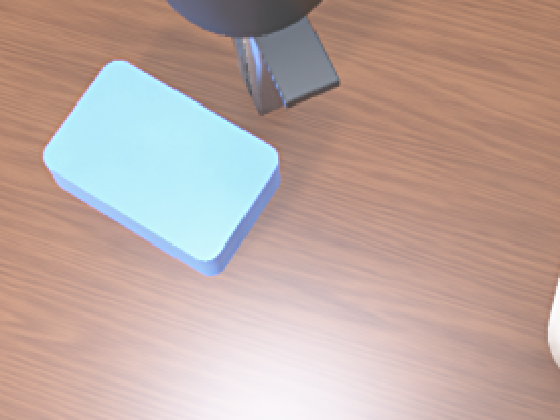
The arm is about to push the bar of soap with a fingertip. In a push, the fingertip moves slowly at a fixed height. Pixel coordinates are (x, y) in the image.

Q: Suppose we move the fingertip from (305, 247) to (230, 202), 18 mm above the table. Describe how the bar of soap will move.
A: It slides along with almost no turn.
